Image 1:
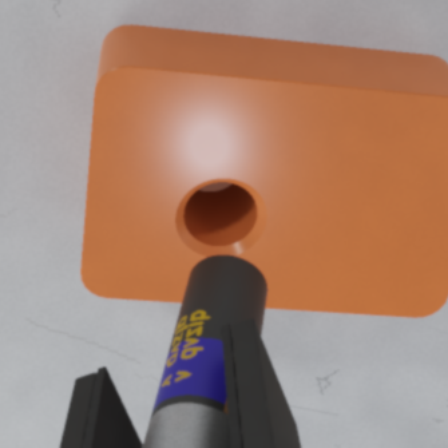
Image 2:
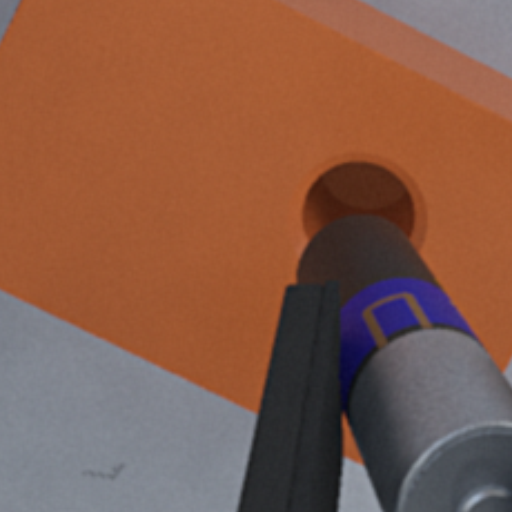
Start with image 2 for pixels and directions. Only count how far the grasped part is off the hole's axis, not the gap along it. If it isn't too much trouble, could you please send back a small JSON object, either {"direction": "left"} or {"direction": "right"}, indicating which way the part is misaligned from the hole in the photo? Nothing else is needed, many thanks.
{"direction": "right"}
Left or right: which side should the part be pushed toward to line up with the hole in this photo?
left
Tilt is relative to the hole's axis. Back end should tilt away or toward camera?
away
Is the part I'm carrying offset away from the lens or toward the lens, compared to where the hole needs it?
It's offset toward the lens.
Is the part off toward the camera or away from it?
toward
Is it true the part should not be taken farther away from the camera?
No
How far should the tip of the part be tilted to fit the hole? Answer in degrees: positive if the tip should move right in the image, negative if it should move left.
+15°
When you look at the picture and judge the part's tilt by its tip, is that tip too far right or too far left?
The tip is too far left.
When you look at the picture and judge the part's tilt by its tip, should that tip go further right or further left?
The tip should go further right.
